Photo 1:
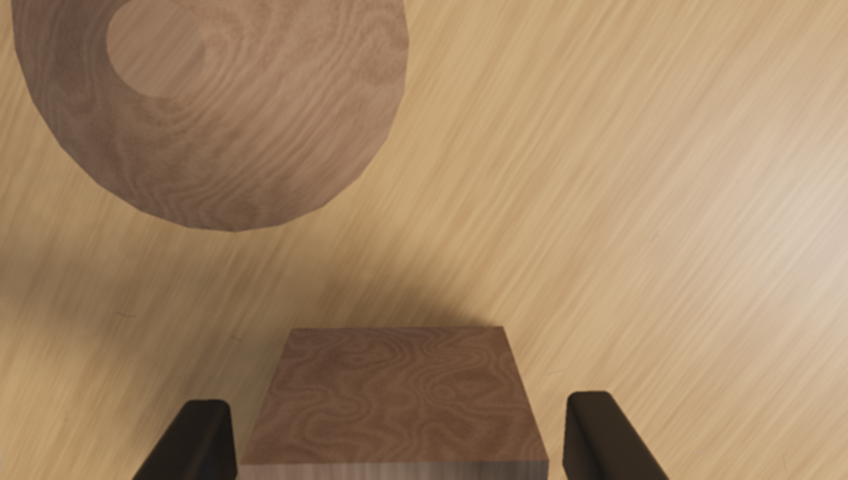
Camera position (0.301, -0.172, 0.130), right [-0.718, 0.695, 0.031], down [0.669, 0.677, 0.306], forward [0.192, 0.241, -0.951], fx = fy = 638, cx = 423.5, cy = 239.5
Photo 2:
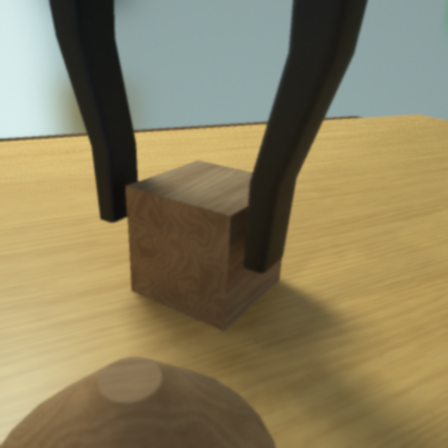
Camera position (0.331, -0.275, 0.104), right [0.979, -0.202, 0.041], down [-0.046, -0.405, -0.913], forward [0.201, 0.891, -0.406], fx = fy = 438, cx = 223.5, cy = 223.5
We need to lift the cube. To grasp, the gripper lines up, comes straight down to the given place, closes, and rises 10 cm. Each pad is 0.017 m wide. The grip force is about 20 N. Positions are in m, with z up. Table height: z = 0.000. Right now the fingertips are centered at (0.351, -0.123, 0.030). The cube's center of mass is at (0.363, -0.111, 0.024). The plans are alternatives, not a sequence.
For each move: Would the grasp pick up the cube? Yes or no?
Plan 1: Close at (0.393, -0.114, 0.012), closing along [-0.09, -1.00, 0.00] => No
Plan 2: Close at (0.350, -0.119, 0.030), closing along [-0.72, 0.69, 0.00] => Yes
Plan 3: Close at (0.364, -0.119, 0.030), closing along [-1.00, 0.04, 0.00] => No
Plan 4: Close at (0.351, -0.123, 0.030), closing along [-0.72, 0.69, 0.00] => Yes
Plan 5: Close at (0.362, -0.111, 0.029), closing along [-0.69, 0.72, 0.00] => Yes
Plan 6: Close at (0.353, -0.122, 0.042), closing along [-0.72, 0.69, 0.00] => Yes
